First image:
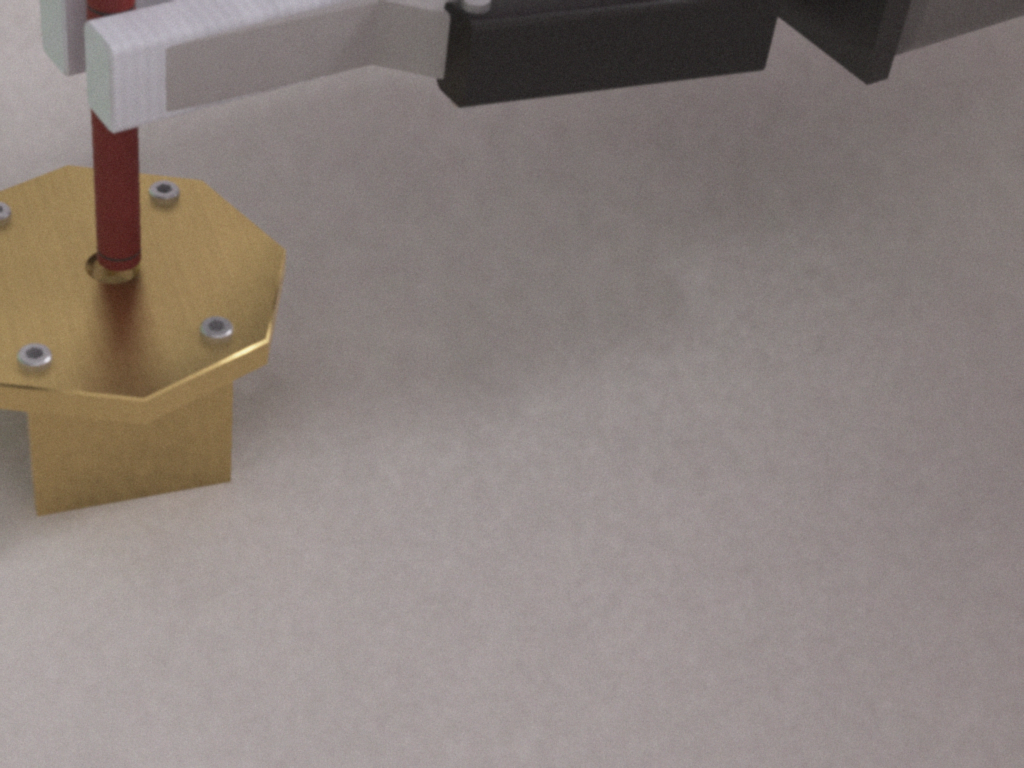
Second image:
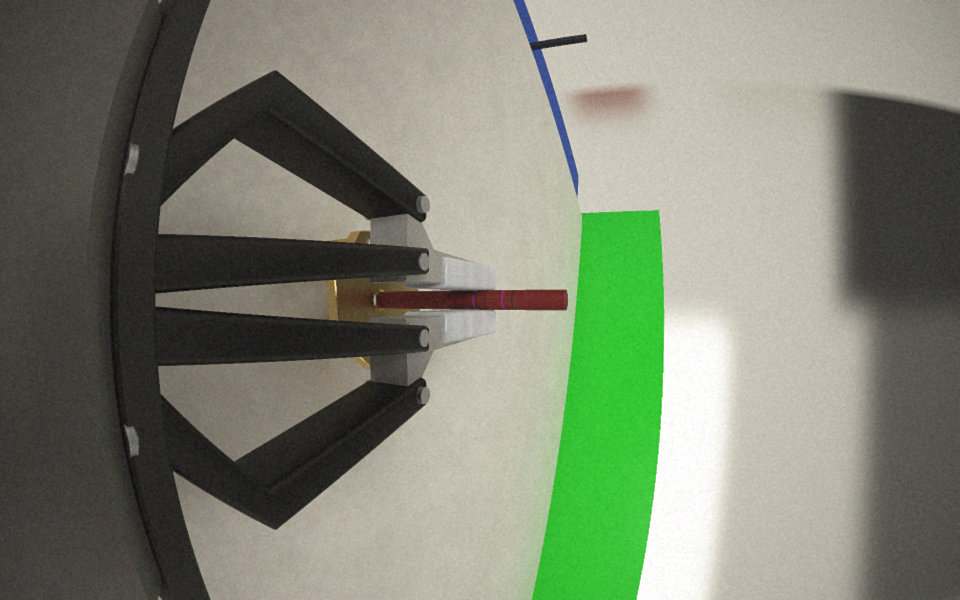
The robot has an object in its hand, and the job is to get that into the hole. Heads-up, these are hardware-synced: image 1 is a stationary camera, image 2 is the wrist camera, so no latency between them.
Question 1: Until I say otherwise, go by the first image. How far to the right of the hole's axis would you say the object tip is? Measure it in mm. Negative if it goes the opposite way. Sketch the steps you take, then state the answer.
Leading end at (119, 257), hole at (113, 266)
Gap along the axis ≈ 1.4 mm
Pushed straight in, it lands at (119, 264)
Its miss has a component of 6.6 px to the right
Scale that way ≈ 6.1 px/mm
Offset = 6.6 / 6.1 = 1.1 mm
Answer: 1.1
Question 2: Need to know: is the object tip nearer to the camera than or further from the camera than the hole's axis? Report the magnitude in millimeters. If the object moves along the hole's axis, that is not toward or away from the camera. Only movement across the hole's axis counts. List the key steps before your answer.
The first image: leading end at (119, 257), hole at (113, 266)
The second image: leading end at (381, 299), hole at (380, 300)
Let g be the gap along the axis, d the offset away from the first image's camera, and s the offset to the right in the first image
s ≈ 1.1 mm
In the first image it looks 1.4 mm out along the axis: 0.77 g + 0.63 d = 1.4
In the second image it looks 0.0 mm across the axis (down is positive): 0.91 d - 0.41 s = 0.0
Solving: g = 1.4 mm, d = 0.5 mm
Answer: further, 0.5 mm
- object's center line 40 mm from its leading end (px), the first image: (112, 53)
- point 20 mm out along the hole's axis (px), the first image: (109, 169)
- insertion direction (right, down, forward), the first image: [-0.12, 0.73, 0.67]
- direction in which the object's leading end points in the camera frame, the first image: [-0.12, 0.73, 0.67]
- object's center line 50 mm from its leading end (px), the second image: (490, 299)
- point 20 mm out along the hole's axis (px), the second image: (419, 300)
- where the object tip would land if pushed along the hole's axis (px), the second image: (378, 299)
